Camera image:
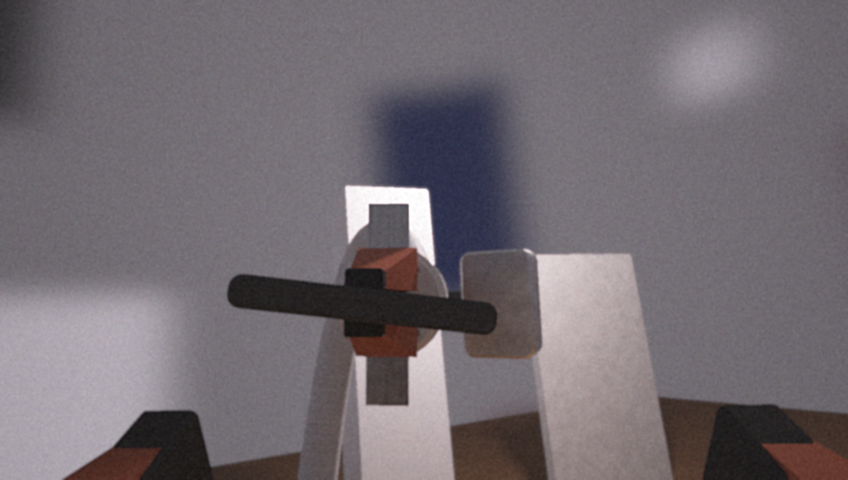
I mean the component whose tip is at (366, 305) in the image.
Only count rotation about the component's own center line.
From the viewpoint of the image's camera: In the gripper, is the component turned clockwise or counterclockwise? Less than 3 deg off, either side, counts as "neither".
Clockwise
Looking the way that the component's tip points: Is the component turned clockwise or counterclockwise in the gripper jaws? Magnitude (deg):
6.5 deg counterclockwise
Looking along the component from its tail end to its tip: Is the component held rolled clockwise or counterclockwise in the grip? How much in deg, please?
6.5 deg counterclockwise
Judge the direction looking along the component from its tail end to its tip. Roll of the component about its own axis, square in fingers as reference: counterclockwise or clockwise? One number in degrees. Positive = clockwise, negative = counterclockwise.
-6.5
